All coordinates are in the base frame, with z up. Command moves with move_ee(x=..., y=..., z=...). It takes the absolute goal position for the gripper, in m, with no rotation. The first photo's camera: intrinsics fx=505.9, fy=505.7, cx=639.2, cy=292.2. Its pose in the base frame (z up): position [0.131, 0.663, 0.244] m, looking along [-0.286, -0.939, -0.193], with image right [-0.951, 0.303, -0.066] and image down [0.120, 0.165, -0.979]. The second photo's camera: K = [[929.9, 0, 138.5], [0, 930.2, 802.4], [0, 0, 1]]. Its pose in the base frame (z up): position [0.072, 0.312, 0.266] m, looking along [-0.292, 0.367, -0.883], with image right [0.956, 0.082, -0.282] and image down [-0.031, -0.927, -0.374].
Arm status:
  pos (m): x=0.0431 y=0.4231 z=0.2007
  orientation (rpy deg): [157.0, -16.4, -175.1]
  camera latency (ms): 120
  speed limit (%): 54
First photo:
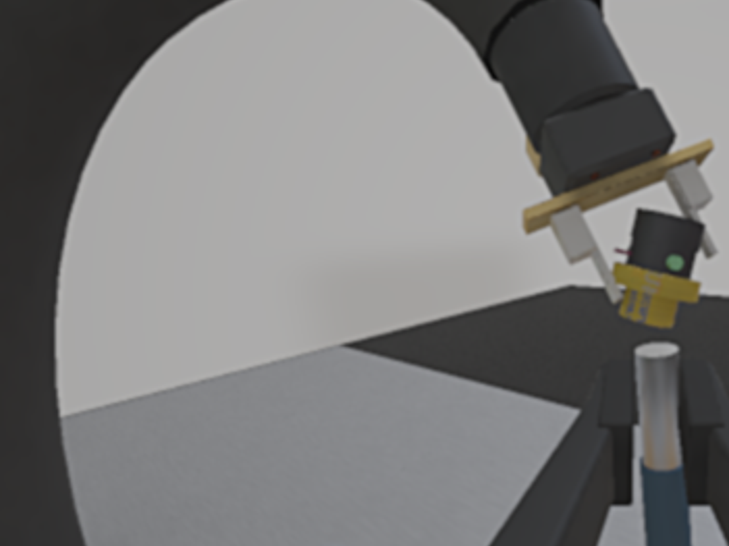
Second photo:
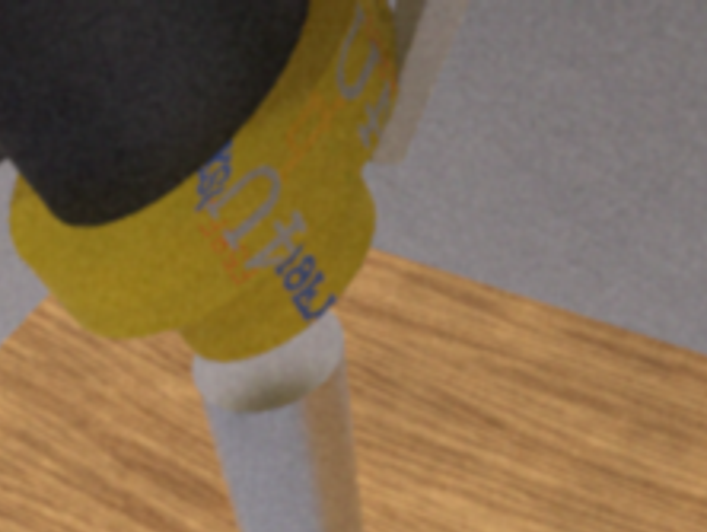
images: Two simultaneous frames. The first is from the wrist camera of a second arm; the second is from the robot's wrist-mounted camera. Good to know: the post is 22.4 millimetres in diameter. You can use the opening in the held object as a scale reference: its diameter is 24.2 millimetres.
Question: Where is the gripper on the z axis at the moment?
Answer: 0.2007
